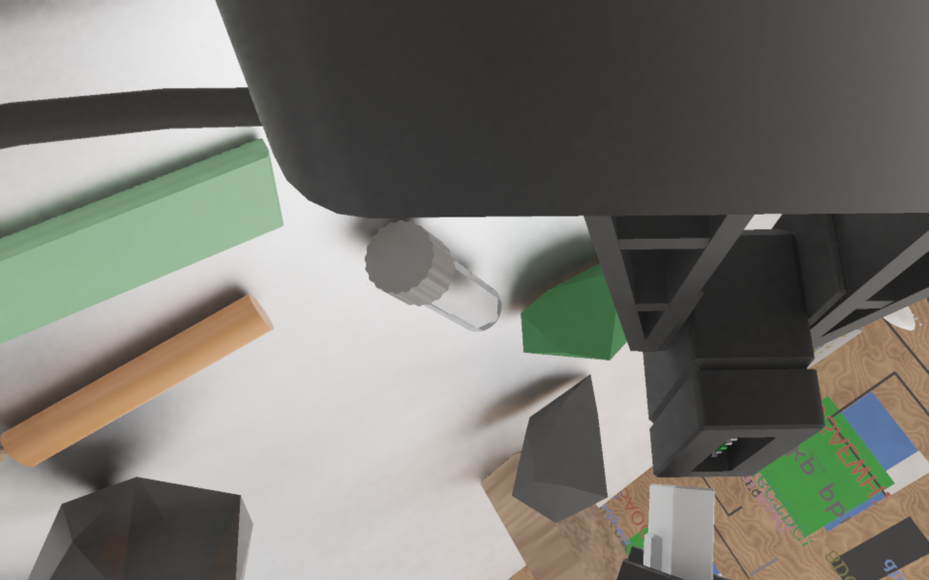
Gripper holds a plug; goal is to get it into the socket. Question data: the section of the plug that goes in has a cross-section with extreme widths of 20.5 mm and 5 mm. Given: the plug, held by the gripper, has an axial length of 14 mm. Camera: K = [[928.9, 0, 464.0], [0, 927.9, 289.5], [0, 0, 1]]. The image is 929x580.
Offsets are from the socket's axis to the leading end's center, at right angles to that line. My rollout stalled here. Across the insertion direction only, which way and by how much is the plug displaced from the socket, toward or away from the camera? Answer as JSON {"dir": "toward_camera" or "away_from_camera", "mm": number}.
{"dir": "away_from_camera", "mm": 7.4}
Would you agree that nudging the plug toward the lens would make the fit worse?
No
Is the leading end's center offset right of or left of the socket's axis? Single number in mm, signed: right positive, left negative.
-6.6
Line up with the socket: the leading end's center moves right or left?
right
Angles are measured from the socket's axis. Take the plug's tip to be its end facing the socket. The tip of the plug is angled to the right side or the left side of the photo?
It is angled to the right side.
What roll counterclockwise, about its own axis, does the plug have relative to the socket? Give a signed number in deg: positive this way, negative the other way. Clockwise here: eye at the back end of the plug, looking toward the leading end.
2
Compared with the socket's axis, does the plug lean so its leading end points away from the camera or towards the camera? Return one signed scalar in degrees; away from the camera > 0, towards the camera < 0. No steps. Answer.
-9
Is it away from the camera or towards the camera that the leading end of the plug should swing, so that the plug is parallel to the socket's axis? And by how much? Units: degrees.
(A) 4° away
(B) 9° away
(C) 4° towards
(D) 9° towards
B
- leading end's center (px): (679, 485)
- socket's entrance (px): (730, 455)
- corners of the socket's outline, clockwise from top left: (690, 471), (729, 437), (777, 437), (730, 471)
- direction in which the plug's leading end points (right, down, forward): [0.08, -0.98, 0.19]
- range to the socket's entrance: 12.2 cm
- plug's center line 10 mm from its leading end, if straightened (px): (687, 564)
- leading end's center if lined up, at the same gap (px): (732, 473)
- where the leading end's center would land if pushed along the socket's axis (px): (678, 469)
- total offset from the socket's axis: 9.9 mm
